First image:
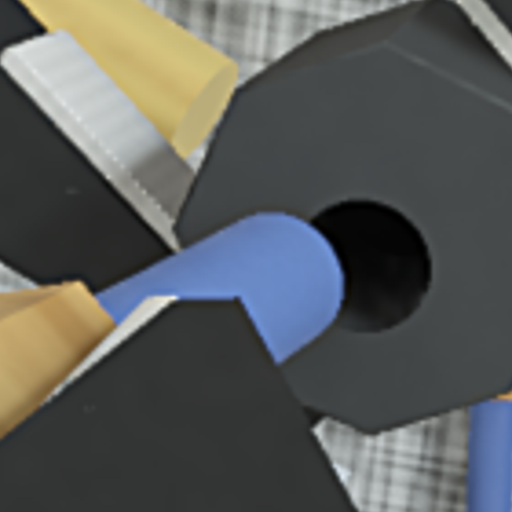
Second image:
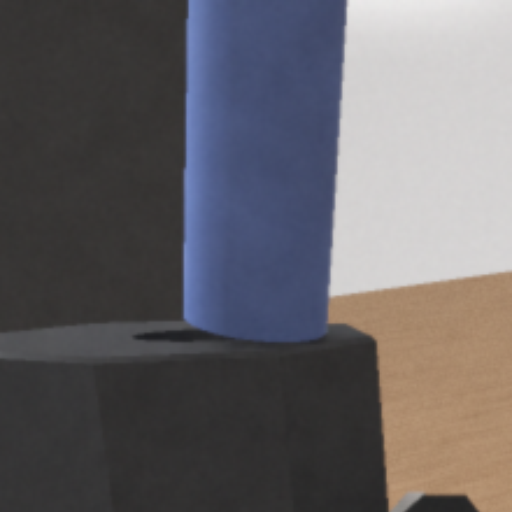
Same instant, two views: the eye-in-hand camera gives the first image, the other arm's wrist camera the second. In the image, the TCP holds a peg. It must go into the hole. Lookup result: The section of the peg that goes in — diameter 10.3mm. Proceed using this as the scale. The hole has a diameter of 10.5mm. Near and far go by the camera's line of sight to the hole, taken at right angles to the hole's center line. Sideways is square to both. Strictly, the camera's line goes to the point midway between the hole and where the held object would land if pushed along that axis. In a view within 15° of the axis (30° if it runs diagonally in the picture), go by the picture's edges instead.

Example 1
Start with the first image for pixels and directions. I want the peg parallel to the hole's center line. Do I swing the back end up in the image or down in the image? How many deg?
1° up
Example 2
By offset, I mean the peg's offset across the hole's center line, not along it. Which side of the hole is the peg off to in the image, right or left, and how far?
Left, 6.3 mm
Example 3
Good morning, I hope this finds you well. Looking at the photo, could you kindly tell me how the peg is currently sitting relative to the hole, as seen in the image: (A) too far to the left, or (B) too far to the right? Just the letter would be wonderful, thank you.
A
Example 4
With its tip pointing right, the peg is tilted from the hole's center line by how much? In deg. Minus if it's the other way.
+12
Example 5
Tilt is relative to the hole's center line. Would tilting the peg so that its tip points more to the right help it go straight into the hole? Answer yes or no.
no
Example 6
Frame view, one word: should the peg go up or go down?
up
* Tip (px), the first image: (277, 279)
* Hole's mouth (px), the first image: (362, 266)
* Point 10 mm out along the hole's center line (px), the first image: (344, 297)
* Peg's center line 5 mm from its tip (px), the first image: (251, 295)
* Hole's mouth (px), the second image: (204, 334)
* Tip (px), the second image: (256, 322)
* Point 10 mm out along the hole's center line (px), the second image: (189, 202)
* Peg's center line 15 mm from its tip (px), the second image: (264, 116)
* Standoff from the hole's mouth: 1.3 mm
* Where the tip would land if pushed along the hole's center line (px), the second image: (258, 339)
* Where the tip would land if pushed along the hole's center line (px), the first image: (280, 276)
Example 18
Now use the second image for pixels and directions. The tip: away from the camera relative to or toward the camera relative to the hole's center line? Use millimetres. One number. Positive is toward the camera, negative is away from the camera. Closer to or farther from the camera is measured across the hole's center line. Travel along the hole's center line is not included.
+5.0
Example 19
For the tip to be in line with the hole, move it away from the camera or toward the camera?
Away
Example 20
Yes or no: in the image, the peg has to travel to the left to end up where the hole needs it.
Yes
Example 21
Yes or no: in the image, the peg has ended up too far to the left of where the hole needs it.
No
